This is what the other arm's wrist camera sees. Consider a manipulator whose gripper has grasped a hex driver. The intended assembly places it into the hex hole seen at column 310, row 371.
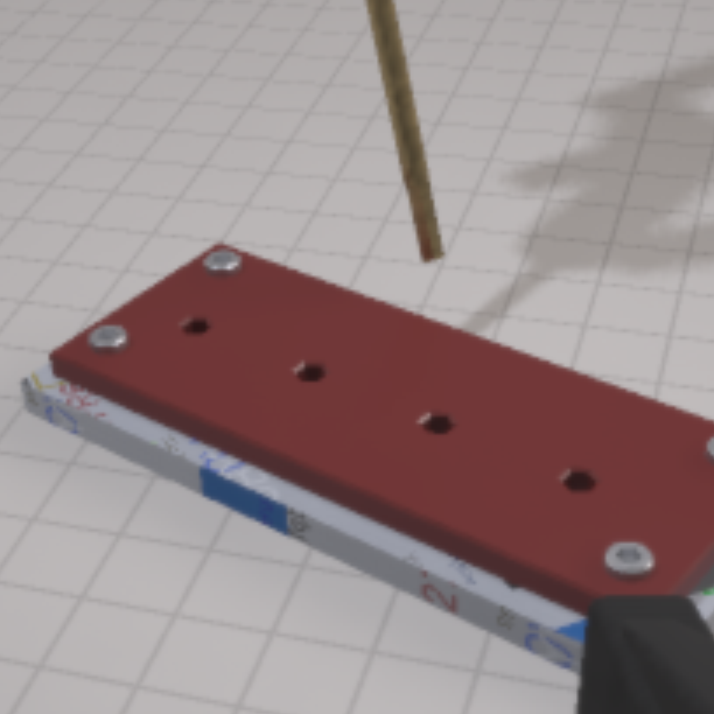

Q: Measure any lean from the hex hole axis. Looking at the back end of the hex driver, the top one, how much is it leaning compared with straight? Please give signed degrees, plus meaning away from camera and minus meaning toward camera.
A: +15°

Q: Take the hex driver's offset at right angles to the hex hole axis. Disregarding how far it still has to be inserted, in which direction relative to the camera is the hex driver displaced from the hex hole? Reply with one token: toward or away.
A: away

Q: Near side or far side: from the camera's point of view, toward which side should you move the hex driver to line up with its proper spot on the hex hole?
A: Near side

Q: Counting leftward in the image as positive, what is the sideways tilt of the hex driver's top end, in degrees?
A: 12°

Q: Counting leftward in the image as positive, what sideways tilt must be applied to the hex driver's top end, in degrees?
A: -12°

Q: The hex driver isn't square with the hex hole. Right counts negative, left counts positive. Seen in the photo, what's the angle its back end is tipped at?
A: 12°

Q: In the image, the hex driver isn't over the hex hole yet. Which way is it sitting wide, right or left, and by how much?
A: Right, 15.5 mm
